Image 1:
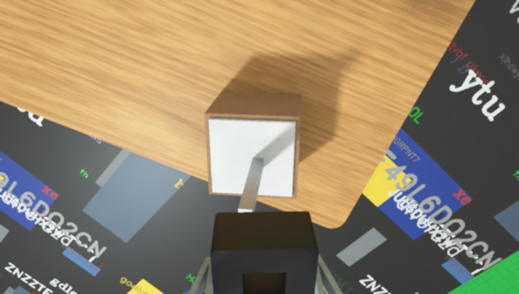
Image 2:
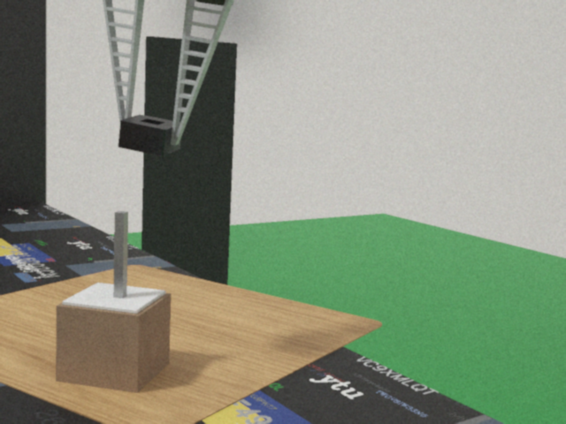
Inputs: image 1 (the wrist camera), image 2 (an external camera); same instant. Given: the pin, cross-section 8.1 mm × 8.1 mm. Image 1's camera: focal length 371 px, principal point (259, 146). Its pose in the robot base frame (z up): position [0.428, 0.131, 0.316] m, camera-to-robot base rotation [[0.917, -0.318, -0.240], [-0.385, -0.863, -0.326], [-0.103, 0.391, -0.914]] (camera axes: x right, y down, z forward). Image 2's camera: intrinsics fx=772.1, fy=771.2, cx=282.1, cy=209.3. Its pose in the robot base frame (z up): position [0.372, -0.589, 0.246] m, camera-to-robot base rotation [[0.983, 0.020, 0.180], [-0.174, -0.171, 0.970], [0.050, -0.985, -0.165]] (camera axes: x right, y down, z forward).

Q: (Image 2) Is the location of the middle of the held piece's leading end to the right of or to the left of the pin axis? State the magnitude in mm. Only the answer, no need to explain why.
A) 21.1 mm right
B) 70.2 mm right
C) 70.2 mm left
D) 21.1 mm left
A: A
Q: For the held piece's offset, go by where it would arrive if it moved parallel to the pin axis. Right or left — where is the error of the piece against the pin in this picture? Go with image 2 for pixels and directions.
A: Right
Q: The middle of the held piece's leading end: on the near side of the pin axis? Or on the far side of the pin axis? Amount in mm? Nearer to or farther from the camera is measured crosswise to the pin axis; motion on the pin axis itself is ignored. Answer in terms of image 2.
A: 11.1 mm to the far side
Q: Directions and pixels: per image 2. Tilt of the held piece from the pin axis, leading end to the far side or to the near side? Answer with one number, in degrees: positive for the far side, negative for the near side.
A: 7.7
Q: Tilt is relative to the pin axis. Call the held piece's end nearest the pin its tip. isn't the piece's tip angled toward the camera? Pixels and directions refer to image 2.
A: no
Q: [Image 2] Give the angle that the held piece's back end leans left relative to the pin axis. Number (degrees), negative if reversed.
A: -4.7
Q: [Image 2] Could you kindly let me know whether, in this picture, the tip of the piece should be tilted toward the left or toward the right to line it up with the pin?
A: The tip should be tilted toward the right.
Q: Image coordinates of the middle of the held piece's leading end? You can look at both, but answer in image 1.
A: (262, 247)
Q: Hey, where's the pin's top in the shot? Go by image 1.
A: (245, 215)
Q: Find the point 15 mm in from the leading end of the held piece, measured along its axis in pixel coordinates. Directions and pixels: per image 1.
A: (263, 274)
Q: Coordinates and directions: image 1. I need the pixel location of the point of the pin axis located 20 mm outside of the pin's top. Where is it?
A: (239, 236)
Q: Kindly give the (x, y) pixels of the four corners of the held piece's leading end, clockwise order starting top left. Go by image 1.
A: (214, 212), (310, 210), (304, 278), (219, 280)
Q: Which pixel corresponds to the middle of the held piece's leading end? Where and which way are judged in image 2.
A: (149, 148)
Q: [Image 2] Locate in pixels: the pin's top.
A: (121, 212)
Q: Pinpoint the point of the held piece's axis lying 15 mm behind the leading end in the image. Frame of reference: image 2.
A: (151, 129)
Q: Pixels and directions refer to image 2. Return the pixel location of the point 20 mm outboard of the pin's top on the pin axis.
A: (121, 187)
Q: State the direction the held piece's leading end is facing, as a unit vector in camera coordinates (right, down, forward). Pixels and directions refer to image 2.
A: [-0.15, 0.95, 0.28]
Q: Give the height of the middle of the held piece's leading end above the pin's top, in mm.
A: 50.9
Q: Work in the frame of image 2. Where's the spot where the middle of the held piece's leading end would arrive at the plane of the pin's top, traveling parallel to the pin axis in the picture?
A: (148, 210)
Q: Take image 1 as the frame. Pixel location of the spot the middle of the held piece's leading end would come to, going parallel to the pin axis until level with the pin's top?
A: (271, 188)
